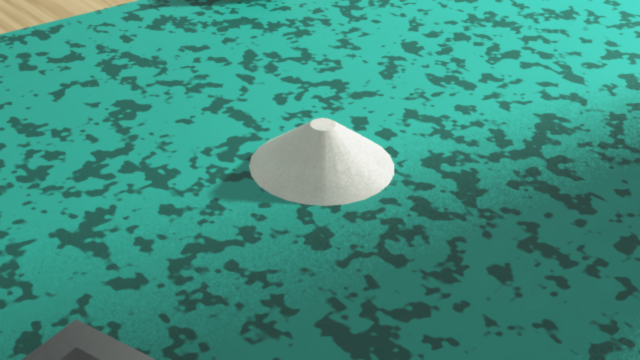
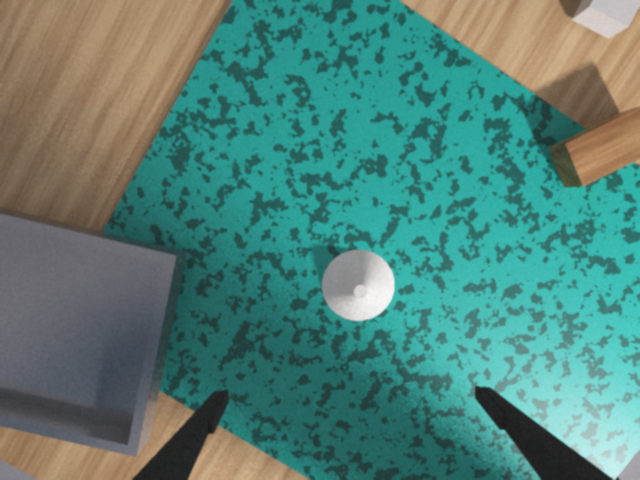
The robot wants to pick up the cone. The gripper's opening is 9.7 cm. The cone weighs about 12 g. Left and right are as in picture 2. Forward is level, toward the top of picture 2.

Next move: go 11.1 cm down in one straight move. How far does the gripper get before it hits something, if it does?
About 10.6 cm
